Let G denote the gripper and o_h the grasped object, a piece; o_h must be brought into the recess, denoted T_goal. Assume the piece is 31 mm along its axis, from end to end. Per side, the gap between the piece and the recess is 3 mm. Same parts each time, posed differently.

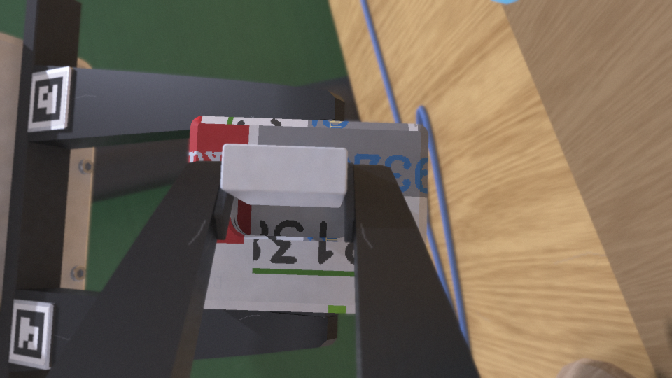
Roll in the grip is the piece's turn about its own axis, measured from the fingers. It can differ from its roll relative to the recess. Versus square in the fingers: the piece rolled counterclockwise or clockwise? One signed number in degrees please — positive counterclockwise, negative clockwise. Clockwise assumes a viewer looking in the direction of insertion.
-1

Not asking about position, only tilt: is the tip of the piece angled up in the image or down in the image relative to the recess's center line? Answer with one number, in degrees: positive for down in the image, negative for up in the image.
0

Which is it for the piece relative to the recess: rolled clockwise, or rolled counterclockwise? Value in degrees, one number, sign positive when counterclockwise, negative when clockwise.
0
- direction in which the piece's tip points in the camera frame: [-0.02, 0.09, 1.00]

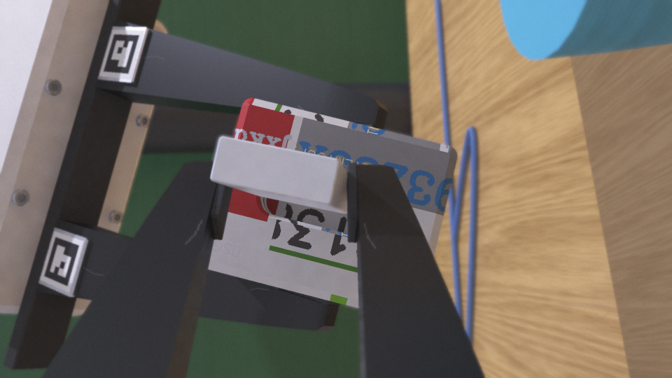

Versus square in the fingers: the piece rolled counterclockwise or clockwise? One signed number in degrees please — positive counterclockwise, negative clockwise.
-11

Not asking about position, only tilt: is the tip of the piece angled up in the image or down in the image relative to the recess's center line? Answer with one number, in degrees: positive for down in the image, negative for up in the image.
0

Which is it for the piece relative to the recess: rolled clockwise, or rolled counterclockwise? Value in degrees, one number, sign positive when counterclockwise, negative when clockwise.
2
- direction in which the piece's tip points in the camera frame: [0.10, 0.08, 0.99]

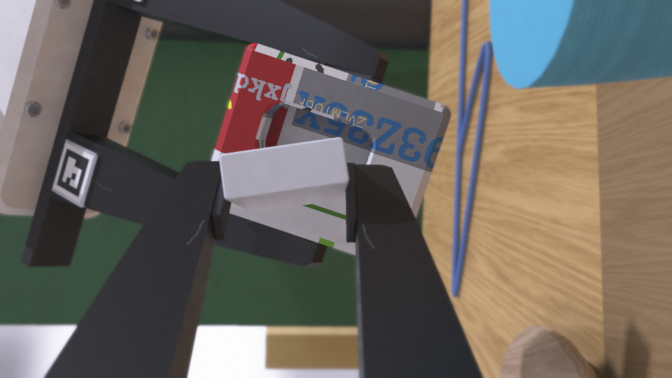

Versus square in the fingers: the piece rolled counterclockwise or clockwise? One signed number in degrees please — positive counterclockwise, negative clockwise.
10

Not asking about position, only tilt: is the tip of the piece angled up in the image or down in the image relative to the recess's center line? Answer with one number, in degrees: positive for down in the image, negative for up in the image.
11

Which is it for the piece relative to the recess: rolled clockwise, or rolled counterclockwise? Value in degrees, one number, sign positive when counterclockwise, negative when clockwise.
27
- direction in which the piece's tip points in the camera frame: [-0.02, 0.10, 1.00]
